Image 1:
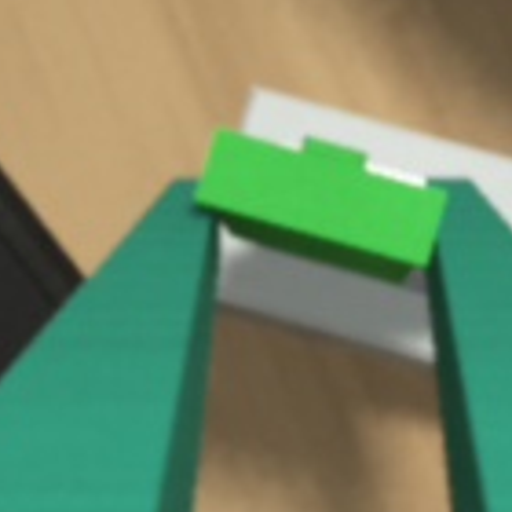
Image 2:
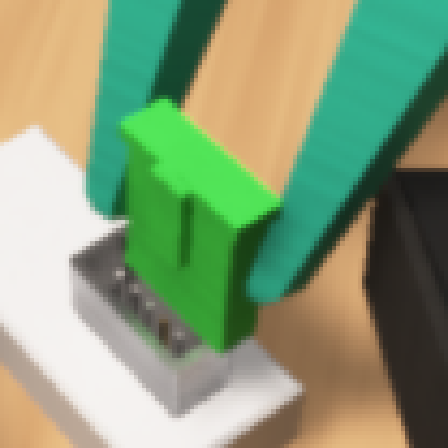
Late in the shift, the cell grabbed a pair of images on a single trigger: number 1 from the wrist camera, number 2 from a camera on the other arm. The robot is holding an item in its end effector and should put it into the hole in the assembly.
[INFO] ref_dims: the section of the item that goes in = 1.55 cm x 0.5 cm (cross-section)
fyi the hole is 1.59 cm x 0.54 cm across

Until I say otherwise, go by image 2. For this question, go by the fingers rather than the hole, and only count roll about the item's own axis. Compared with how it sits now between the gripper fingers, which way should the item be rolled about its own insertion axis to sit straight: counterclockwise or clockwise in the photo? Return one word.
counterclockwise
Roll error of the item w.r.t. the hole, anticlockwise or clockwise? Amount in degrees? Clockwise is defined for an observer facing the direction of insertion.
0.2° anticlockwise
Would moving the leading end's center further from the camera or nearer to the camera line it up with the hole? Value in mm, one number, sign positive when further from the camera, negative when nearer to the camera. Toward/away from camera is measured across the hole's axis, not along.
0.7
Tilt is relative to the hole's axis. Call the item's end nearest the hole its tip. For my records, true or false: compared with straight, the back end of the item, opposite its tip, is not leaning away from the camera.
False
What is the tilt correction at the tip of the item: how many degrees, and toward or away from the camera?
3.6° away from the camera
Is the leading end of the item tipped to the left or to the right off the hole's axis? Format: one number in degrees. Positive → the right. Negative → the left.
-2.2
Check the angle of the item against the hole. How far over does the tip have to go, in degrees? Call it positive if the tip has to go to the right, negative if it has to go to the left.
+2.2°
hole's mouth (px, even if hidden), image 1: [368, 212]
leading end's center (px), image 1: [323, 232]
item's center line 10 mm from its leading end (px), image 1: [322, 215]
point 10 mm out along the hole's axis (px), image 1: [370, 184]
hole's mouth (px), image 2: [149, 295]
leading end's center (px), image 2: [189, 298]
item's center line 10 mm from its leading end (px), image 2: [194, 231]
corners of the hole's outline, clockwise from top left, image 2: [82, 260], [122, 235], [218, 332], [177, 359]
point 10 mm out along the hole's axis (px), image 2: [147, 234]
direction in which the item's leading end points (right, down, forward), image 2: [-0.01, 0.65, 0.76]
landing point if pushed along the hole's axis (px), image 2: [189, 300]
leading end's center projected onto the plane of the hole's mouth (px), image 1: [323, 234]
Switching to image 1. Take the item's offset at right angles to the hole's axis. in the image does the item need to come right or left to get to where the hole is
right
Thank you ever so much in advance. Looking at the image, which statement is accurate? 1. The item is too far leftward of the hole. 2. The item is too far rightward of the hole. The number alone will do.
1
